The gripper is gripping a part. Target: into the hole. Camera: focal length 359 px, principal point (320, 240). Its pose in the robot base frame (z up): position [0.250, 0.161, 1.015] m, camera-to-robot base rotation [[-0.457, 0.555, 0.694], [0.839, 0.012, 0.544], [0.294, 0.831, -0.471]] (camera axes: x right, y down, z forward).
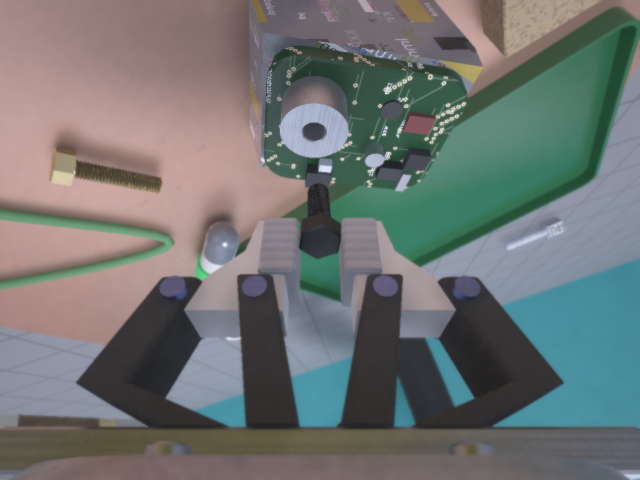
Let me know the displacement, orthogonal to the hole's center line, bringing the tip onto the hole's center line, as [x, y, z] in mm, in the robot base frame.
[0.4, -1.2, -0.4]

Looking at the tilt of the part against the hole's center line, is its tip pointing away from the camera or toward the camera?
away

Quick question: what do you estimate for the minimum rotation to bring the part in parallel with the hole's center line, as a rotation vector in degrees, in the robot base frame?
[-7, 16, 6]

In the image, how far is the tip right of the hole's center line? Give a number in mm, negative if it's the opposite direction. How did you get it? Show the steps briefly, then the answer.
Tip at (318, 191), hole at (314, 132)
Gap along the axis ≈ 23.8 mm
Pushed straight in, it lands at (318, 133)
Its miss has a component of 4.2 px right
Scale that way ≈ 3.18 px/mm
Offset = 4.2 / 3.18 = 1.3 mm
=> 1.3

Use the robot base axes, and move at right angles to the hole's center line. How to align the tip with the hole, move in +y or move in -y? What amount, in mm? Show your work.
Move right ≈ -1.3 mm, along [-0.44, 0.85, 0.29]
Move away from the camera ≈ -0.2 mm, along [0.89, 0.45, 0.04]
y: -1.3 × 0.85 + -0.2 × 0.45 = -1.2 mm
=> 1.2 mm -y
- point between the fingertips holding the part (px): (320, 238)
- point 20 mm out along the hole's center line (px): (313, 181)
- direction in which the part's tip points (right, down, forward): [-0.03, -0.63, 0.78]
